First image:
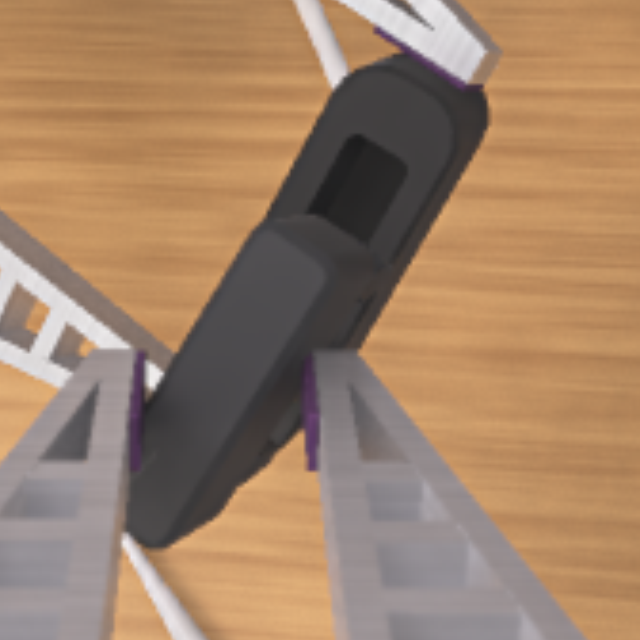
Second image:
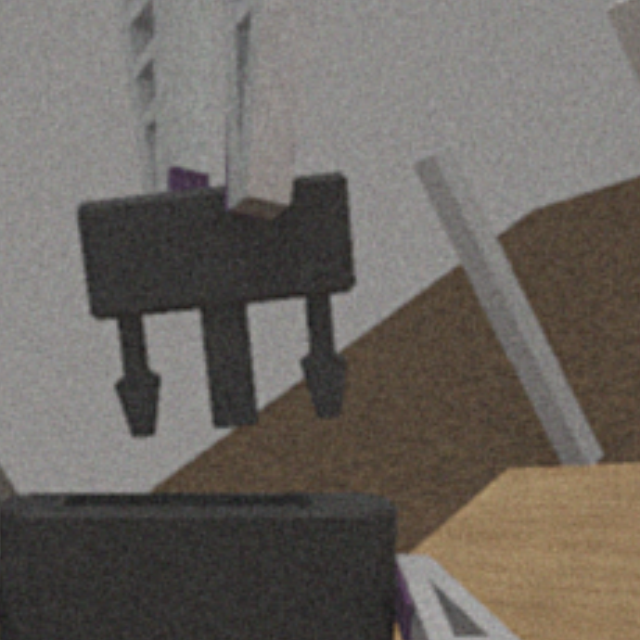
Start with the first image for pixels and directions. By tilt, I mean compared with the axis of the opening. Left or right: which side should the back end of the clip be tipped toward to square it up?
Right
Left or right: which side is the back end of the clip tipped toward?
Left
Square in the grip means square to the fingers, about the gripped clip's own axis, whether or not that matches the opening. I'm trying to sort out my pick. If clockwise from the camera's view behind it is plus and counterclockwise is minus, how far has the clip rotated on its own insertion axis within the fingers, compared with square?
33°
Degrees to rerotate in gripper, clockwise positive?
-33°
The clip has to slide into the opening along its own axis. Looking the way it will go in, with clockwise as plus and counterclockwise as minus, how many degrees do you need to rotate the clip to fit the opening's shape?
-2°
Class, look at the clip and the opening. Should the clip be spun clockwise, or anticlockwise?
anticlockwise
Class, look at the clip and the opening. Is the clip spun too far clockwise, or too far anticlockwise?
clockwise
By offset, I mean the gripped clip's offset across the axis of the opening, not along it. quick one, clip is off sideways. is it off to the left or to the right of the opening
to the right
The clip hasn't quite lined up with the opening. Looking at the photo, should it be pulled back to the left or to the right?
It should be pulled back to the left.
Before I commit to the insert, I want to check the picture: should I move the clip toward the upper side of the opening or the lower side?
Move it toward the upper side in the picture.
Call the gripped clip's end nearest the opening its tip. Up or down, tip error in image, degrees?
Down 8°
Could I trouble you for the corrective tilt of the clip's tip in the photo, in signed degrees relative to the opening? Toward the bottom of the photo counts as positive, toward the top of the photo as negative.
-8°
